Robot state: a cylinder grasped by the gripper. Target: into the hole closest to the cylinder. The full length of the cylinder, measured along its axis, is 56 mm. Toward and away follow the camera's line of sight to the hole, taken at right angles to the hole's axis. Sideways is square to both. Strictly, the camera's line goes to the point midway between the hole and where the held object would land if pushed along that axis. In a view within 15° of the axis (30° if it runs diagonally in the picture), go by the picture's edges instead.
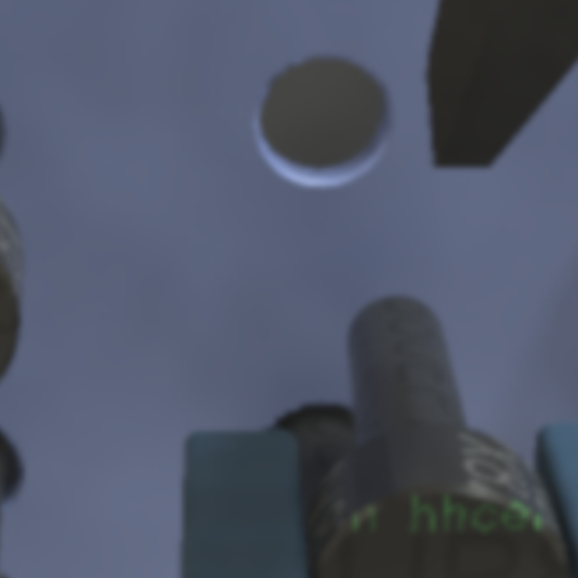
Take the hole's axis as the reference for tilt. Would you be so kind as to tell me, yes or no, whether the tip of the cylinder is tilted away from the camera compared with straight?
Yes
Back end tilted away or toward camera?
toward
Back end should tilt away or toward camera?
away
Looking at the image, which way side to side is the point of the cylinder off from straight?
Right
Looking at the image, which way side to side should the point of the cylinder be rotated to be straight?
Left
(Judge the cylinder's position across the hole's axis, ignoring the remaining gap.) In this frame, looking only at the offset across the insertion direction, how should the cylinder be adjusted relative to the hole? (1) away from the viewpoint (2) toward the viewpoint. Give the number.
2
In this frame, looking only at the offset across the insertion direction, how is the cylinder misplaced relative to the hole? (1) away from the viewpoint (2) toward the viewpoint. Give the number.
1
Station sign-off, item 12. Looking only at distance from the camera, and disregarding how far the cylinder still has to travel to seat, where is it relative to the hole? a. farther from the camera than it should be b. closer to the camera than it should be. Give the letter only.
a
